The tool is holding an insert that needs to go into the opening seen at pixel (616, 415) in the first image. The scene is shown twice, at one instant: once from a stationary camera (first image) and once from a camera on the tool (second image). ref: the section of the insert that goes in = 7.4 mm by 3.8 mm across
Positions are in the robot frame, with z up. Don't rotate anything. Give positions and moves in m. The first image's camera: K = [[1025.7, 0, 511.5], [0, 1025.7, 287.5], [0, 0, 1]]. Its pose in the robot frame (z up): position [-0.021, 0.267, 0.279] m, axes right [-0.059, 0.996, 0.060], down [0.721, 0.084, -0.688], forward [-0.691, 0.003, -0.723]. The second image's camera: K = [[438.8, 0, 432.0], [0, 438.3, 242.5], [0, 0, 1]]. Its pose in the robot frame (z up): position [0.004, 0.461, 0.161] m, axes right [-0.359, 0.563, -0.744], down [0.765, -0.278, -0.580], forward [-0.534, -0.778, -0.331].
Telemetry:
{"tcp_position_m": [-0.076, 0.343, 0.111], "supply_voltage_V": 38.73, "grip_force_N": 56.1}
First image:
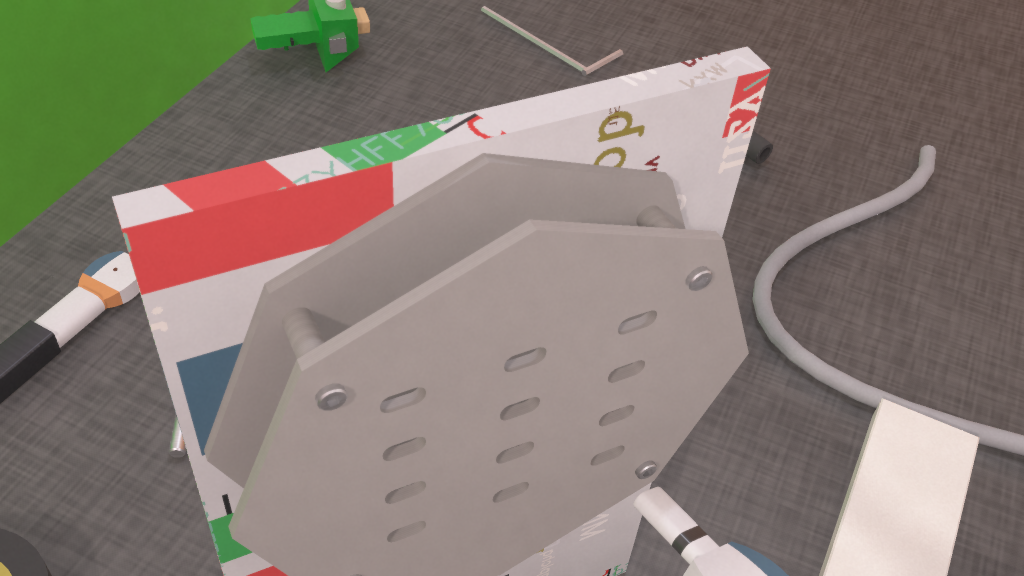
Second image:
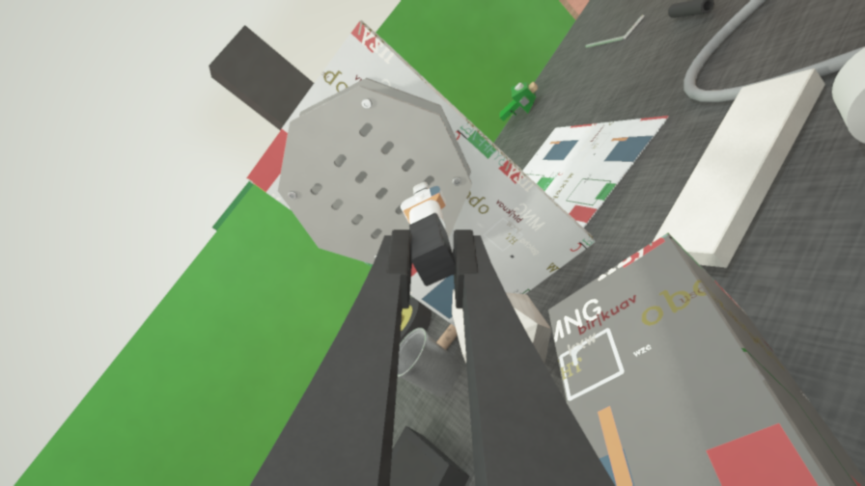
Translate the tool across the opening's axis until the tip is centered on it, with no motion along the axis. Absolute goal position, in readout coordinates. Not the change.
[-0.076, 0.343, 0.120]
